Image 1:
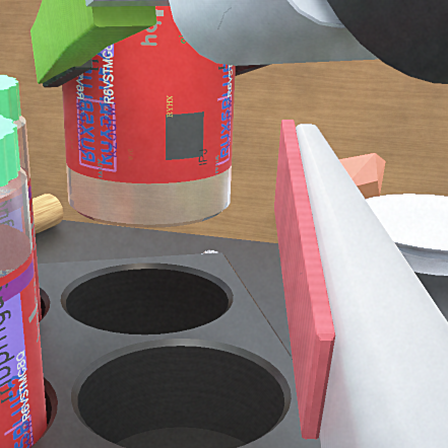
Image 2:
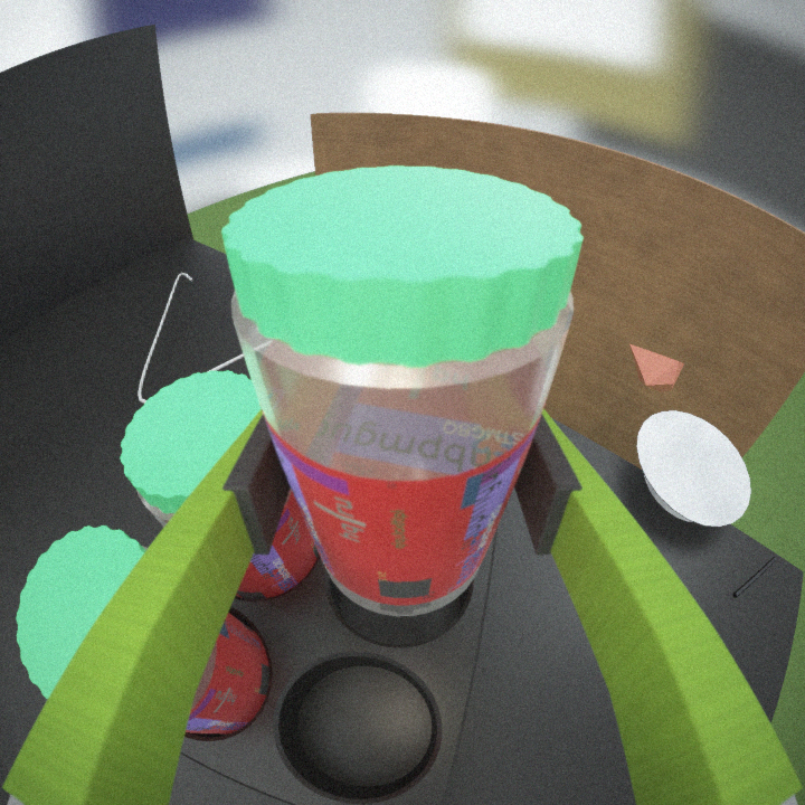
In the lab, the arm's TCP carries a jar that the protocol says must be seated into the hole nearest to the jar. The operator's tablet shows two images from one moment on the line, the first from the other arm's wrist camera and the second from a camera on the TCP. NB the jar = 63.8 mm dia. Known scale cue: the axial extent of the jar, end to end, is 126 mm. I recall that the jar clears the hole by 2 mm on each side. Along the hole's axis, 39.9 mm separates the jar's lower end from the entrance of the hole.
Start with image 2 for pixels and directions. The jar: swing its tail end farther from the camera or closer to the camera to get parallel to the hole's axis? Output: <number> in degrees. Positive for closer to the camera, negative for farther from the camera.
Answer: 0
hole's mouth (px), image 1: (147, 295)
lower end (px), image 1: (149, 202)
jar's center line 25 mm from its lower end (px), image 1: (149, 140)
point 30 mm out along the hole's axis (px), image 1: (146, 227)
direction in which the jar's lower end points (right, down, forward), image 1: [-0.02, 0.91, 0.41]
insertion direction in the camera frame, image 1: [-0.02, 0.91, 0.41]
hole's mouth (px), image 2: (399, 575)
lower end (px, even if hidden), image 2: (402, 540)
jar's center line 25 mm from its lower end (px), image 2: (402, 509)
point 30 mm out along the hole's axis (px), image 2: (398, 551)
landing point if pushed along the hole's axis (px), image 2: (402, 574)
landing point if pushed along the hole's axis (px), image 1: (150, 293)
